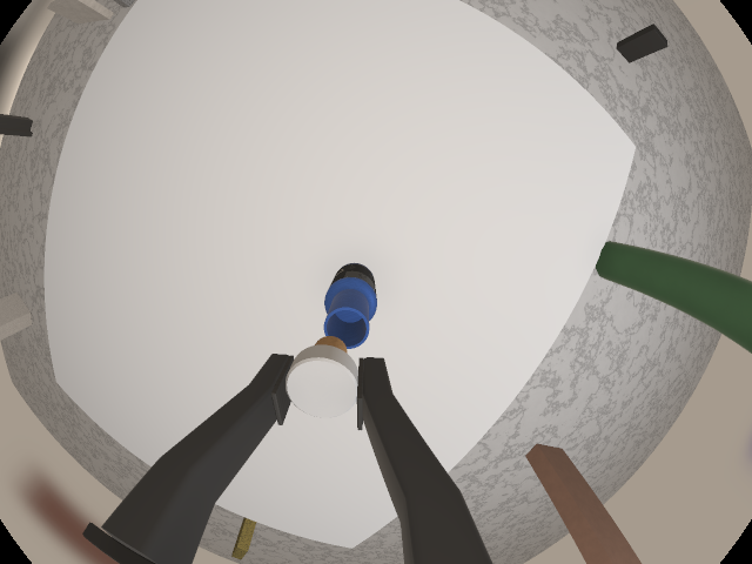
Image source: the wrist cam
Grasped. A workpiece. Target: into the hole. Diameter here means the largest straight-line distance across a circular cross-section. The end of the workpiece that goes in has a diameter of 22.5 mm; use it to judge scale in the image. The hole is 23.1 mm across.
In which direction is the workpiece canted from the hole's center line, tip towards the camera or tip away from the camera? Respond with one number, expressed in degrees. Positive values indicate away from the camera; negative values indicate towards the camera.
+2
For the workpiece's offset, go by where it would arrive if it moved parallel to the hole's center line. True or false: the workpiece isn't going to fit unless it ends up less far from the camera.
True
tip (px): [330, 351]
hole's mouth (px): [346, 328]
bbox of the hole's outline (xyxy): [326, 310, 366, 346]
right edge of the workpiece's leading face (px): [346, 354]
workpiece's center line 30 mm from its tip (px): [323, 380]
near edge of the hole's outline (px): [350, 310]
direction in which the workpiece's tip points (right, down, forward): [-0.05, -0.20, 0.98]
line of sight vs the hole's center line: 24°
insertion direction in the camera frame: [-0.03, -0.24, 0.97]
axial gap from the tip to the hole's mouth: 0.0129 m
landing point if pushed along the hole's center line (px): [333, 340]
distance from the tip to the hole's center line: 0.0112 m
